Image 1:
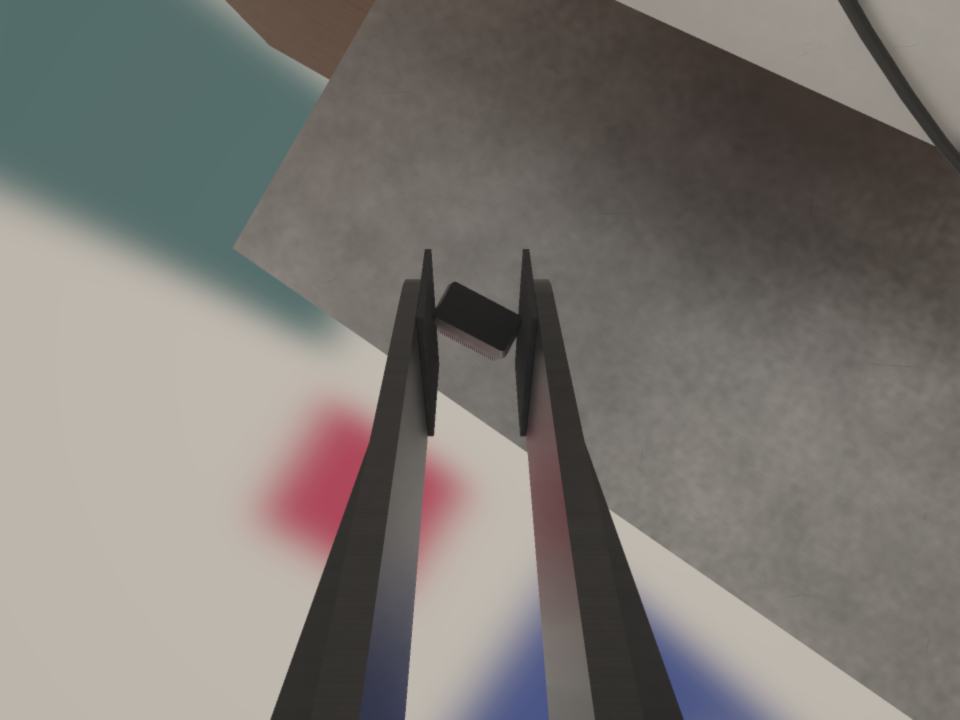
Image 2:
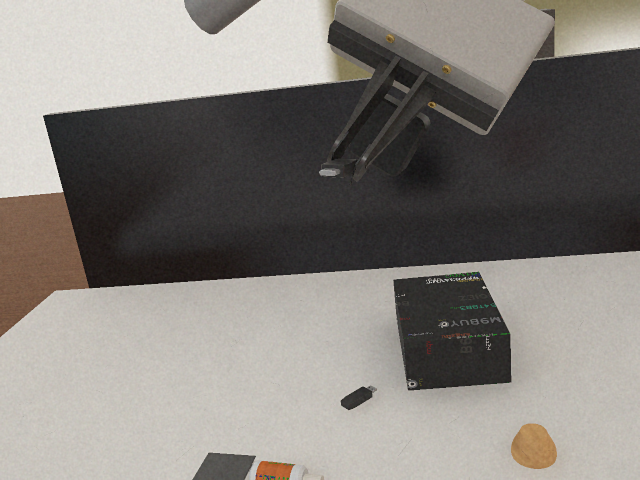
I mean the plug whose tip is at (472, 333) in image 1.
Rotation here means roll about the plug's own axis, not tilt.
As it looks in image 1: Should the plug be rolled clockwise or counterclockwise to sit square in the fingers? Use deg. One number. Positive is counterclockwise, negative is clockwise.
28
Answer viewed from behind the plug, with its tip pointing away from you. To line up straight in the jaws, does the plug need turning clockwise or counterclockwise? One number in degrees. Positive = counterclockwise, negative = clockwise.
28
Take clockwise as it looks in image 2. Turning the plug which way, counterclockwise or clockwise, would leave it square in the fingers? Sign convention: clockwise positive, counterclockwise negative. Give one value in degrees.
28
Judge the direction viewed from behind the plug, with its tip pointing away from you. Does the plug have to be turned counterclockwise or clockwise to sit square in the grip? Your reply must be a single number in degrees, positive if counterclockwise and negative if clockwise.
28
